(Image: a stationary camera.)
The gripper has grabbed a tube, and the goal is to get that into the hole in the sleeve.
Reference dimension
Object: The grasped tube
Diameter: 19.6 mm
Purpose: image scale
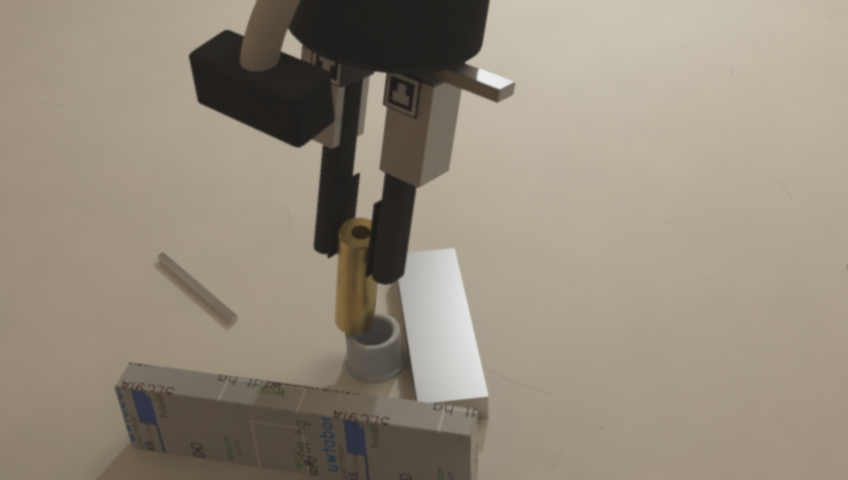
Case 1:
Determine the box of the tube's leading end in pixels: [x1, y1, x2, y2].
[334, 303, 374, 335]
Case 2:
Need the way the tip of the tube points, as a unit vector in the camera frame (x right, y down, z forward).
[-0.09, 0.68, 0.73]
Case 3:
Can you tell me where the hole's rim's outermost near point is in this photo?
[373, 344]
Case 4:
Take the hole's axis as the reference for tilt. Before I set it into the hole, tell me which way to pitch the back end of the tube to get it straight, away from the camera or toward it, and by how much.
Away from the camera by 10°
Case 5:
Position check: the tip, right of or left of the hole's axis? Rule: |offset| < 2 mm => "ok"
left
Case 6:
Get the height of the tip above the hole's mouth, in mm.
2
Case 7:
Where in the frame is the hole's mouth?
[372, 330]
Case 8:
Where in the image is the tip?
[354, 319]
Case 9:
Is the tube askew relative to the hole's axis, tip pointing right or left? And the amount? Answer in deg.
6 deg left
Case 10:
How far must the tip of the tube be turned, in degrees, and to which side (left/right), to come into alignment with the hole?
6 degrees, right
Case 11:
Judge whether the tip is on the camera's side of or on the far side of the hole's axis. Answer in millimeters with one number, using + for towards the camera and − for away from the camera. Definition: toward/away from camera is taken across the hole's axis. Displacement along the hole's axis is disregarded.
-7
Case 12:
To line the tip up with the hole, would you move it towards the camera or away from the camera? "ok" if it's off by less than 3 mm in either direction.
towards
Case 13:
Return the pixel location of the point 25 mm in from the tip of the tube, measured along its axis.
[356, 286]
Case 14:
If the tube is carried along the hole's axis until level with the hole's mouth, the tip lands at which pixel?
[354, 322]
